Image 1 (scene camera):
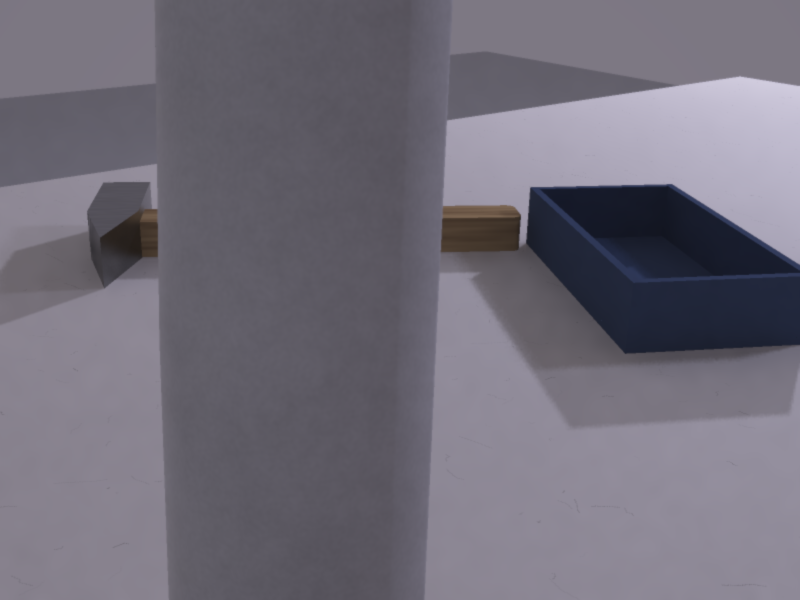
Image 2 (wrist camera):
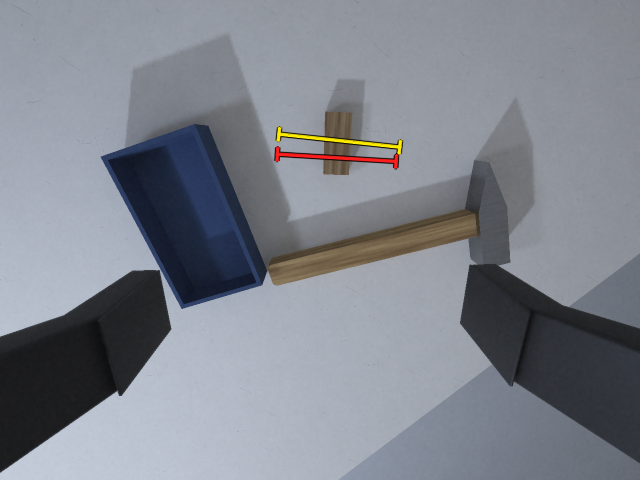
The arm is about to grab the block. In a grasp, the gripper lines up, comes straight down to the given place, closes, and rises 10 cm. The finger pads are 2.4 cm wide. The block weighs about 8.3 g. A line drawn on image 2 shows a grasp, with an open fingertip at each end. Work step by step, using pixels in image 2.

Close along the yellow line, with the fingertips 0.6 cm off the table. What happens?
Open fingertips: [278, 134] and [399, 147]
Way in: clear.
The fingers overlap it by 0.6 cm from their tips.
Width at the pads: 2.2 cm
Once gripped, the pads press on it head-on.
Weight: about 8.3 g
Center of mass: [337, 144], 0.3 cm horizontally from the middle of where it's gripped
The pads can hold that.
Answer: It's held firmly, and lifts cleanly.
